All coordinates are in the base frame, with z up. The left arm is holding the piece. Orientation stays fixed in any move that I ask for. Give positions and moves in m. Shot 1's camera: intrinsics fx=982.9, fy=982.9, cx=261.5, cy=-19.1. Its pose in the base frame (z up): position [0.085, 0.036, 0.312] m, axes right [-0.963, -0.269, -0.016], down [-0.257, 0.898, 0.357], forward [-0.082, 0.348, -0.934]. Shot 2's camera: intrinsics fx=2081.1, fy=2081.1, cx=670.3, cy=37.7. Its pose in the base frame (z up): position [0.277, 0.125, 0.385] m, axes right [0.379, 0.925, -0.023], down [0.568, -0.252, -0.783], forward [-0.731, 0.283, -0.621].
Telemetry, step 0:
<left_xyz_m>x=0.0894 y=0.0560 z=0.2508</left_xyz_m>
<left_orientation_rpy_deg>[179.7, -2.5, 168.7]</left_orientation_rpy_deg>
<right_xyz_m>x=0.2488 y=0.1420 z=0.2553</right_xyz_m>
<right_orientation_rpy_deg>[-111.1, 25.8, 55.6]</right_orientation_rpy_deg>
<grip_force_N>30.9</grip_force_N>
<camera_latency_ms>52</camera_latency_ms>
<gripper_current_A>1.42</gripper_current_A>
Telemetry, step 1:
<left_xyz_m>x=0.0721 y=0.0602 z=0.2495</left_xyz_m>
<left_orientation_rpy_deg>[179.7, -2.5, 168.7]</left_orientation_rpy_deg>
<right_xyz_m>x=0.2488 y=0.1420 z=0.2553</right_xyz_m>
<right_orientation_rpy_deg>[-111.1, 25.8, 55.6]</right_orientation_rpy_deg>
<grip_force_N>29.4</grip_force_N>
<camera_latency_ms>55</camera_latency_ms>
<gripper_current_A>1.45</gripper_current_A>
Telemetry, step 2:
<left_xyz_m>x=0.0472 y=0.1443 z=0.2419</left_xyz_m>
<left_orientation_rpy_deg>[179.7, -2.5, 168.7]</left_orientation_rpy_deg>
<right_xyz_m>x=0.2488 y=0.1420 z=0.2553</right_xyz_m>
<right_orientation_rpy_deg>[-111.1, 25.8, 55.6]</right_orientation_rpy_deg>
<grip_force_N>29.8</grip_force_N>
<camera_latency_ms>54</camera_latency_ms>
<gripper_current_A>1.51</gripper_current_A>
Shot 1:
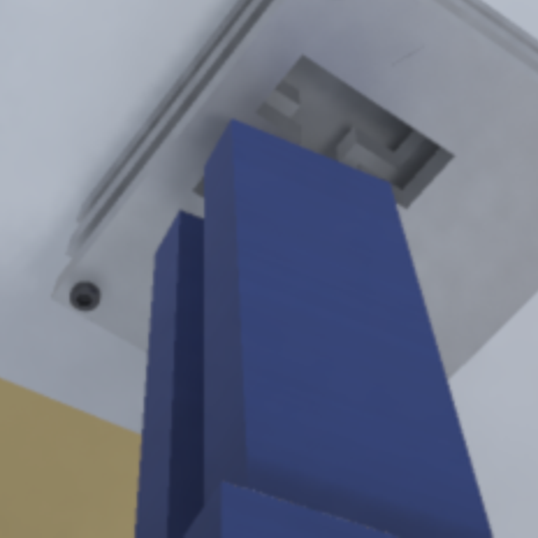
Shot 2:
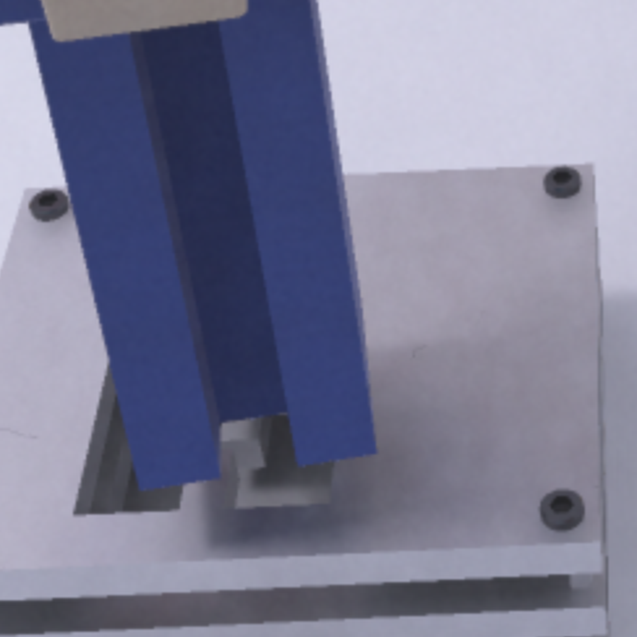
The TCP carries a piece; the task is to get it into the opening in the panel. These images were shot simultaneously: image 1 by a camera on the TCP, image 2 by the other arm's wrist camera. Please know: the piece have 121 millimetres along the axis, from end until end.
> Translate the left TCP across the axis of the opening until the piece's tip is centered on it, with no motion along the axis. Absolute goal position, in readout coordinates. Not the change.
x=0.0381 y=0.1387 z=0.2419
